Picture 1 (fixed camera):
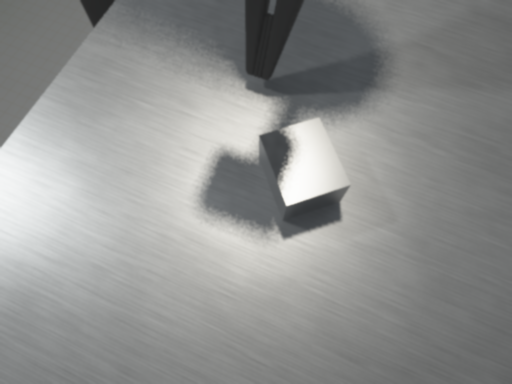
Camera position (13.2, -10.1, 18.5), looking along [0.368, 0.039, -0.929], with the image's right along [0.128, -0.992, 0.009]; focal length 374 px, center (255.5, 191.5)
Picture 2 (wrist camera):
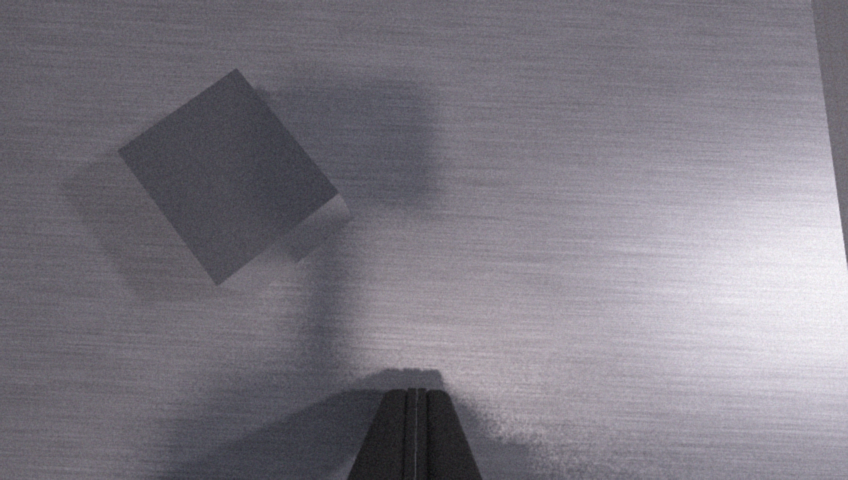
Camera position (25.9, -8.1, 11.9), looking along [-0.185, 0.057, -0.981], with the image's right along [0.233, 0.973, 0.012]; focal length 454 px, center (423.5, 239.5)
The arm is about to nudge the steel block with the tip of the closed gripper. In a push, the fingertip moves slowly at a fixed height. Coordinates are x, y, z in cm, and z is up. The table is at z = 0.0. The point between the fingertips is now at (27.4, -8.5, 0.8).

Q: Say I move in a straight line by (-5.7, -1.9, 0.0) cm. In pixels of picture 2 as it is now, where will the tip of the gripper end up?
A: (294, 186)

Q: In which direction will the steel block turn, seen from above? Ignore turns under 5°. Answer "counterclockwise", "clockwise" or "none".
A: counterclockwise
